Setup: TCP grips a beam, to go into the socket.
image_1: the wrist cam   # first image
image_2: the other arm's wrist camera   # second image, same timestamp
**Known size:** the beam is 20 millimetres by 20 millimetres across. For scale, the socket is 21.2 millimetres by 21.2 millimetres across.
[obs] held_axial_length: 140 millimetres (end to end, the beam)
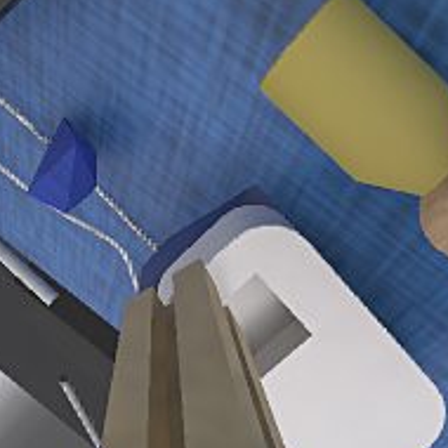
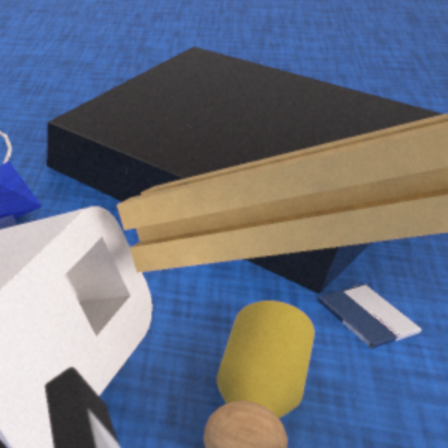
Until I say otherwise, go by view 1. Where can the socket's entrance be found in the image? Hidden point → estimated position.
(251, 333)
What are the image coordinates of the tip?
(184, 316)
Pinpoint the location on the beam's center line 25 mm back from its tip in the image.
(187, 345)
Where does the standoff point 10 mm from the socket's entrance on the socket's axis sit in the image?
(255, 344)
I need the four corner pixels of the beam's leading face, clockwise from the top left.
(125, 302), (200, 257), (242, 331), (168, 372)
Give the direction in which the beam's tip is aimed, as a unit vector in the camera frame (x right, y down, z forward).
[0.04, -0.35, 0.94]
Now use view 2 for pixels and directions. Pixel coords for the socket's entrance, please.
(99, 285)
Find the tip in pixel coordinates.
(145, 228)
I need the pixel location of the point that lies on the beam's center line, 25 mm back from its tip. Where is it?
(228, 212)
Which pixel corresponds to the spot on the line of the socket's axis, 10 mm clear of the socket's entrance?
(127, 282)
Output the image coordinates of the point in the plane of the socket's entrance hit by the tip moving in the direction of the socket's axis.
(116, 234)
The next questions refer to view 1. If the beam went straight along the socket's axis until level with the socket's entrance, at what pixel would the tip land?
(183, 306)
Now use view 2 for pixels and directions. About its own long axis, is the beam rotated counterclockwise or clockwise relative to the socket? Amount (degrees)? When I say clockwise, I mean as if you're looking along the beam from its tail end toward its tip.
13° clockwise
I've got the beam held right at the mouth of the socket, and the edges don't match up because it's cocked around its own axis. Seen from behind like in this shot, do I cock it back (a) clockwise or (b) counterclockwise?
b
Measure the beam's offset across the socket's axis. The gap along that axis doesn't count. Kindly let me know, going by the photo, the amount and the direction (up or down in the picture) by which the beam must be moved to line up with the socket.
Down, 14.2 mm
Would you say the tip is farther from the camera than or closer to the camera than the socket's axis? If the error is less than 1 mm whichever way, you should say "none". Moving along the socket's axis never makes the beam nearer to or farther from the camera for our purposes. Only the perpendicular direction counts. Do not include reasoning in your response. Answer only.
Farther
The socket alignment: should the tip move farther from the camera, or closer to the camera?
Closer
